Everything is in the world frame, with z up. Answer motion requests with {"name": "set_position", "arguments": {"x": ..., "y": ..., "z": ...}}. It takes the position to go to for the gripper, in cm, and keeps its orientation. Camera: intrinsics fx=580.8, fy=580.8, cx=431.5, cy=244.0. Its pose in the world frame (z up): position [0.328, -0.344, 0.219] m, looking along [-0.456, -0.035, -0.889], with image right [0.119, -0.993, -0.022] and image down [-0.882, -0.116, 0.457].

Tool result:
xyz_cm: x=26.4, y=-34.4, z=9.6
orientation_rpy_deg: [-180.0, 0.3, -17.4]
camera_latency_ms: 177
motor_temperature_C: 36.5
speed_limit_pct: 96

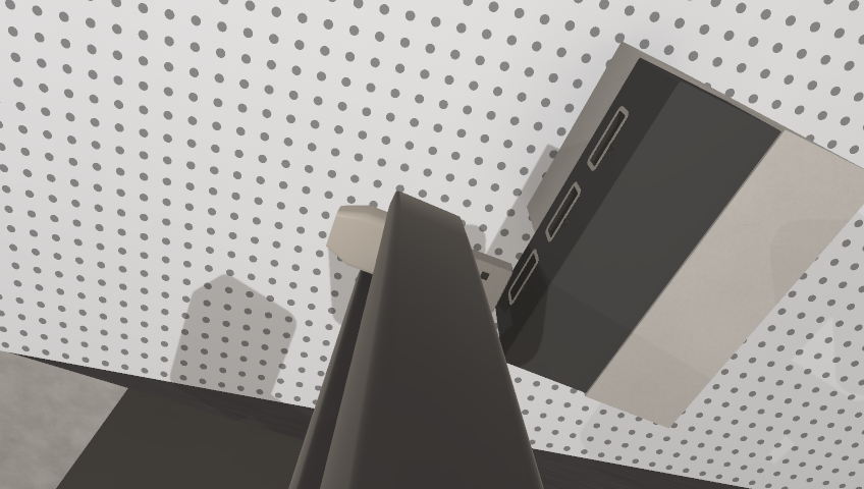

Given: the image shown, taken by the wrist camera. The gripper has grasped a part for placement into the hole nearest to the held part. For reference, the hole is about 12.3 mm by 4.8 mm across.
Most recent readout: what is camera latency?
177 ms

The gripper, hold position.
{"name": "set_position", "arguments": {"x": 26.4, "y": -34.4, "z": 9.6}}
